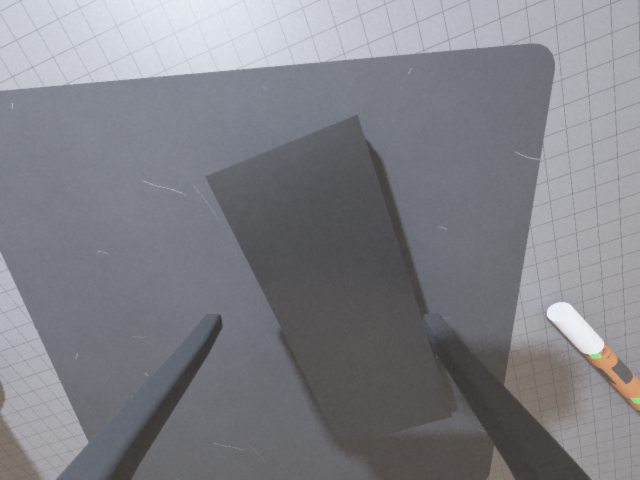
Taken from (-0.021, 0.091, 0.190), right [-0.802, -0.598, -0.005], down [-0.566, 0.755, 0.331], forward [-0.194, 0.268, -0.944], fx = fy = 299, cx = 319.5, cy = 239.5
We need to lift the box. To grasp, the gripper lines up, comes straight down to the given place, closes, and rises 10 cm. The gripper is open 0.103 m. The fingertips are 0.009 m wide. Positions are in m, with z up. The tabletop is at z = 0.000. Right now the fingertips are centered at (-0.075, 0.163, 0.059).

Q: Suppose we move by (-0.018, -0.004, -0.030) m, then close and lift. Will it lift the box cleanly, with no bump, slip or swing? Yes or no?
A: Yes

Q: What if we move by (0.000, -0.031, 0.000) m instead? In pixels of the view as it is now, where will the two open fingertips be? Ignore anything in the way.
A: (254, 278) and (467, 277)

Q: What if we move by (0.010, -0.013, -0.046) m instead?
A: (241, 258) and (402, 258)
